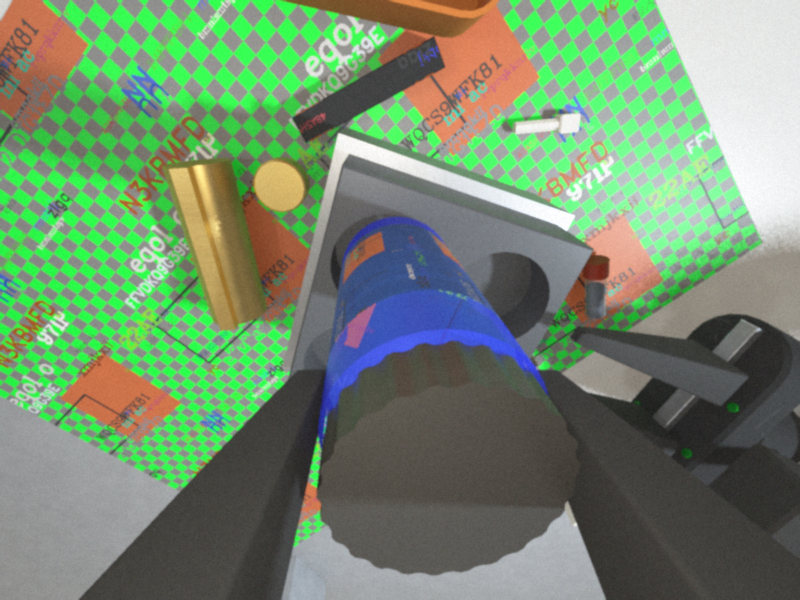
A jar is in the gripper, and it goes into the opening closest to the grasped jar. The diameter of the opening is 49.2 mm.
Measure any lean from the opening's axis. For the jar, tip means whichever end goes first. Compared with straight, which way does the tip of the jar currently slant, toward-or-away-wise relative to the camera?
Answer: Away from the camera

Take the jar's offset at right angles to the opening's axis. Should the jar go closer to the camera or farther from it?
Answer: Farther

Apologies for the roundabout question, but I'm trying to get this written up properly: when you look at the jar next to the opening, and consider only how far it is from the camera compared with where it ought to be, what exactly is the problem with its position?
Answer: It's too close to the camera

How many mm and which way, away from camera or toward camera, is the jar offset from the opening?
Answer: 1 mm toward the camera.

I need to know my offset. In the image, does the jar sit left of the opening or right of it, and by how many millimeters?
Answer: Right of it, 5 mm

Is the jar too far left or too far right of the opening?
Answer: right

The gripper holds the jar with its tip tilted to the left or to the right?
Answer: The tip is tilted to the left.

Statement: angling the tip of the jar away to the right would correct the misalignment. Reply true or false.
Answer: true

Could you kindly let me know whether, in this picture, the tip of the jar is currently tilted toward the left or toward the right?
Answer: The tip is tilted toward the left.
